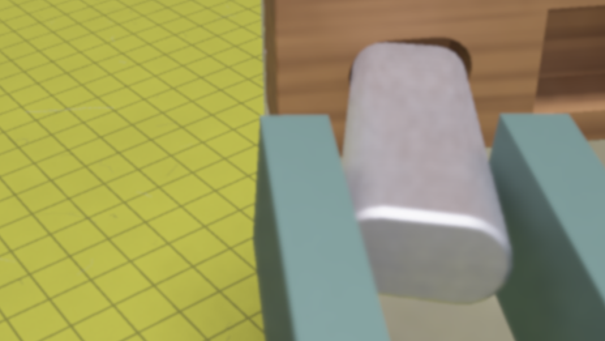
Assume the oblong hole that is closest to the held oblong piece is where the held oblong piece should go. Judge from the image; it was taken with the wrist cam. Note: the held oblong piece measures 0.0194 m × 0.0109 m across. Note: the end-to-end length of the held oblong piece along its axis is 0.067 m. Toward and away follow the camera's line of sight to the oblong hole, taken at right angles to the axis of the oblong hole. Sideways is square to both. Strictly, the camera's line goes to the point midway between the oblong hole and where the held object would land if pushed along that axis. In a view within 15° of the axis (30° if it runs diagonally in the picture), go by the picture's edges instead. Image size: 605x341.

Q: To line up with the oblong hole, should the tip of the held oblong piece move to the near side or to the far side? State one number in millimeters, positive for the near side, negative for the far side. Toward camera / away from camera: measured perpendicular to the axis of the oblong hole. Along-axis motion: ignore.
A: -1.6
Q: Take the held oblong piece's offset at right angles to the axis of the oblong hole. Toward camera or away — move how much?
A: 1.6 mm away from the camera.
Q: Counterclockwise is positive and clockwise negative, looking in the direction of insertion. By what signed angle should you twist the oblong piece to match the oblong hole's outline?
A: +4.3°
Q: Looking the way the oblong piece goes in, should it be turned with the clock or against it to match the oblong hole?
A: Against it
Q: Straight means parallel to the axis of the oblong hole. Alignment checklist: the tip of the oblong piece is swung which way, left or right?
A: right
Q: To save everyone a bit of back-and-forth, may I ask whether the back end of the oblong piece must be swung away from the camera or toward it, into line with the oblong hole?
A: Away
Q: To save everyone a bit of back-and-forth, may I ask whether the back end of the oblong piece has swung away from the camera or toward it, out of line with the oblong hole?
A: Toward
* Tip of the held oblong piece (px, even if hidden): (407, 73)
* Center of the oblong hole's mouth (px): (410, 72)
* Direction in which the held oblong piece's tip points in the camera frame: [0.23, -0.35, 0.91]
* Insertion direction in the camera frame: [0.00, -0.51, 0.86]
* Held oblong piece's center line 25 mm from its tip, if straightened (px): (444, 149)
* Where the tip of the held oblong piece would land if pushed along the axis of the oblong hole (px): (404, 66)
